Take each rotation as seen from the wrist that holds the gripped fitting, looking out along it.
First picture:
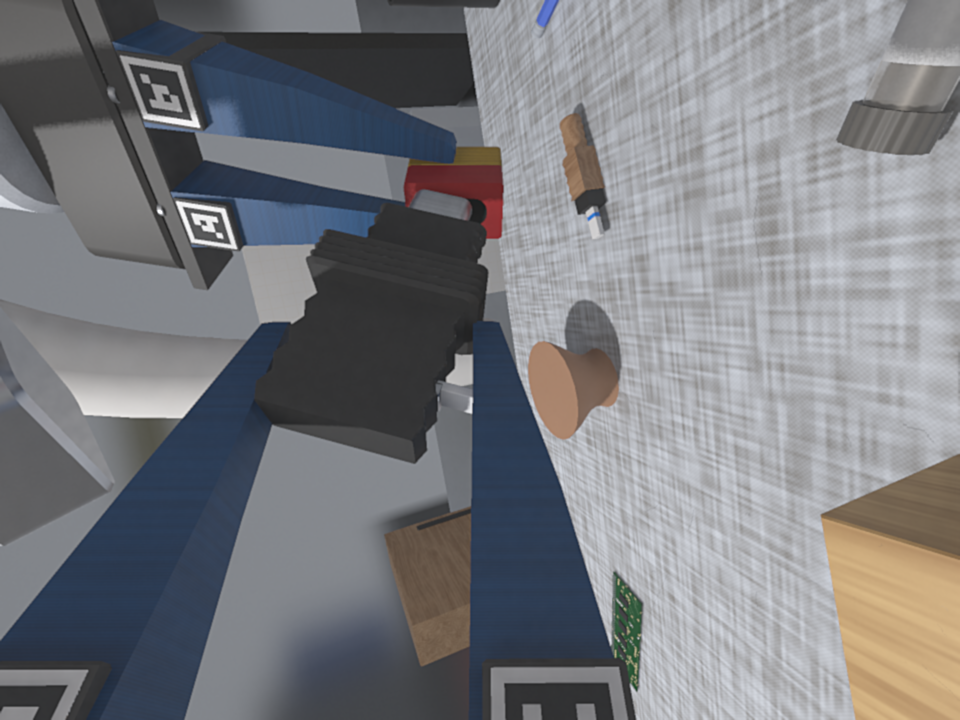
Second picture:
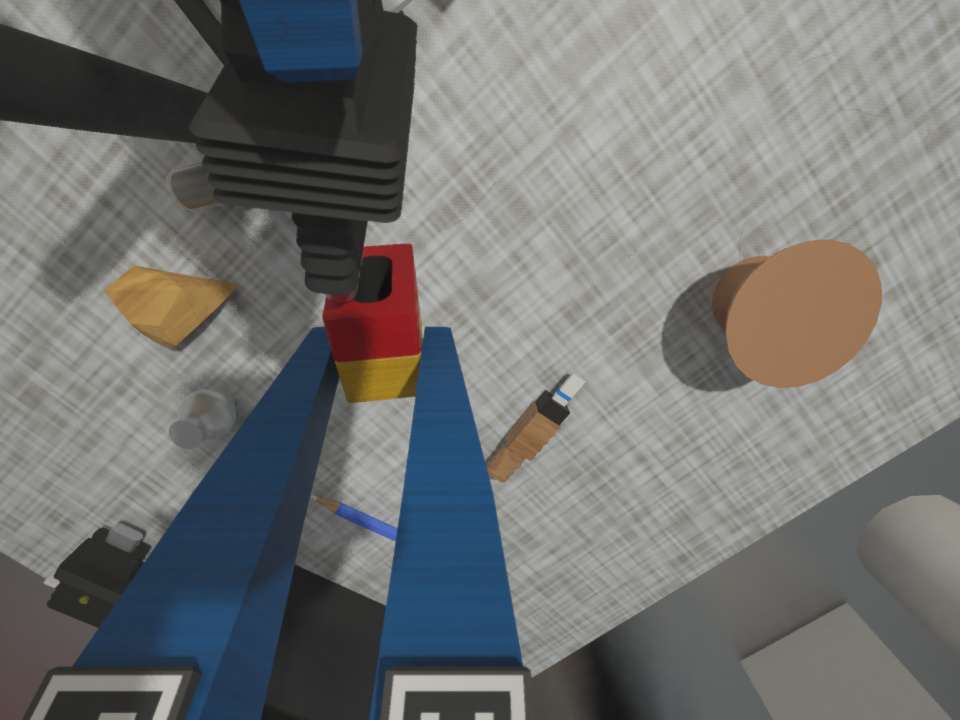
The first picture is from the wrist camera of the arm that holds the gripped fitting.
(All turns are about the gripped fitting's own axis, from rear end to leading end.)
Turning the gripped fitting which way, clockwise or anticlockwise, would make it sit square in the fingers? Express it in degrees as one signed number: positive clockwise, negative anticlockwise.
-4
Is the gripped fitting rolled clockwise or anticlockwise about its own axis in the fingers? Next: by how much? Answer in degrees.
Clockwise, 4°
